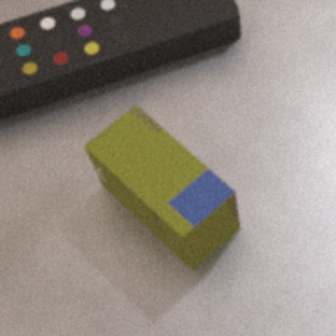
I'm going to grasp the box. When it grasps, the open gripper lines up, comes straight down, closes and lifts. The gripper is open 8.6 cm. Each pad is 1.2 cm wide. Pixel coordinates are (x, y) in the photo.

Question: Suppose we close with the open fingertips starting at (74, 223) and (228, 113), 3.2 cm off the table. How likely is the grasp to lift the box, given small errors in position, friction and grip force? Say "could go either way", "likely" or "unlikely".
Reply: likely
